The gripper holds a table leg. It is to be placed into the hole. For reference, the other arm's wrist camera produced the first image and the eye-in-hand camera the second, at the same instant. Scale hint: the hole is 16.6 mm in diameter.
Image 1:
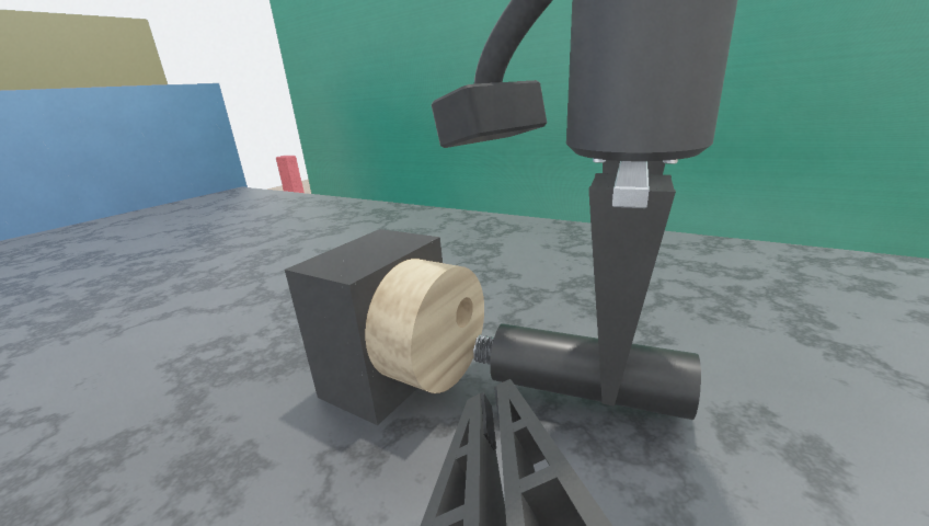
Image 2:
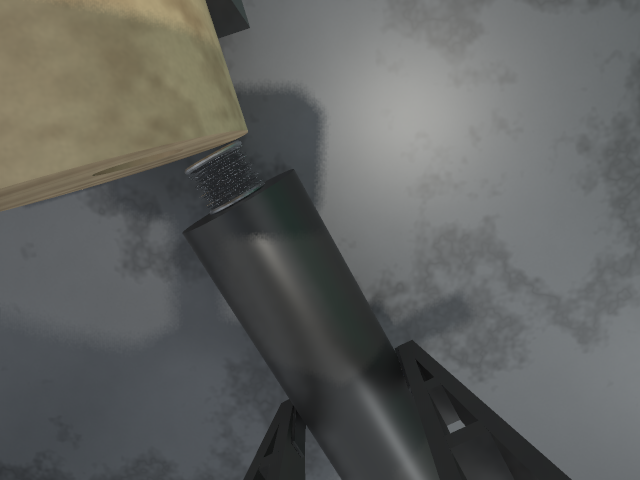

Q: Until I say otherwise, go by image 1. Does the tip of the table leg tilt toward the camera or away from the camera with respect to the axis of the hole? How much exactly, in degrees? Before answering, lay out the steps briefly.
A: If it were straight, the table leg would be seen about 62° from end-on
It's seen about 73° from end-on
Its rear end leans 73 - 62 = 11° away from the camera, so its tip points toward the camera
So: toward, 11 degrees
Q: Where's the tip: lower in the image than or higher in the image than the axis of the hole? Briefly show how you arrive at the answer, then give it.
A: Tip at [477, 348], hole at [464, 312]
Gap along the axis ≈ 1.7 mm
Pushed straight in, it lands at [474, 347]
Its miss has a component of 31.1 px down in the image
Scale that way ≈ 1.83 px/mm
Offset = 31.1 / 1.83 = 17.0 mm
So: lower
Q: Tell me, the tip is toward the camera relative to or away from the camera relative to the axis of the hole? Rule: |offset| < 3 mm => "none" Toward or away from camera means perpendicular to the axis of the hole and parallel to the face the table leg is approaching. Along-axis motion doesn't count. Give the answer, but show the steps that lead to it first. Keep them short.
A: Image 1: tip at [477, 348], hole at [464, 312]
Image 2: tip at [211, 155], hole at [139, 162]
Let g be the gap along the axis, d the offset away from image 1's camera, and s the offset downward in image 1
s ≈ 17.0 mm
In image 1 it looks 11.6 mm out along the axis: 0.86 g + 0.51 d - 0.02 s = 11.6
In image 2 it looks 16.2 mm across the axis (right is positive): 0.97 d - 0.24 s = 16.2
Solving: g = 1.5 mm, d = 20.9 mm
So: away
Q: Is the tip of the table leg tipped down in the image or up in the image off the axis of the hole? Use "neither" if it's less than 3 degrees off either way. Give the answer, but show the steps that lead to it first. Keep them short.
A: Tip at [477, 348]
50 mm back along its center line: [567, 363]
If it were straight, that would be at [561, 372]
The difference has a component of 8.8 px up in the image
At about 1.97 px/mm, that's 8.8 / 1.97 = 4.5 mm
Its rear end leans asin(4.5 / 50) = 5° that way, so its tip points down in the image
So: down
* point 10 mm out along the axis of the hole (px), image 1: [480, 316]
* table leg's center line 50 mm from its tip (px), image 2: [311, 322]
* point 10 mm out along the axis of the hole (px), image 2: [158, 213]
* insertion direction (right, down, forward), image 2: [-0.29, -0.93, -0.21]
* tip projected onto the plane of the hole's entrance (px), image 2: [209, 148]
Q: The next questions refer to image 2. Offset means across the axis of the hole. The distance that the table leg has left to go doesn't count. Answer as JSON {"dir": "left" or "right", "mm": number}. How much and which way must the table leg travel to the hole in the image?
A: {"dir": "left", "mm": 14.4}
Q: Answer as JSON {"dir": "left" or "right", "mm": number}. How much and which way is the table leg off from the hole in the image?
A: {"dir": "right", "mm": 14.4}
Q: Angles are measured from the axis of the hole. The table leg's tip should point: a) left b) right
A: b
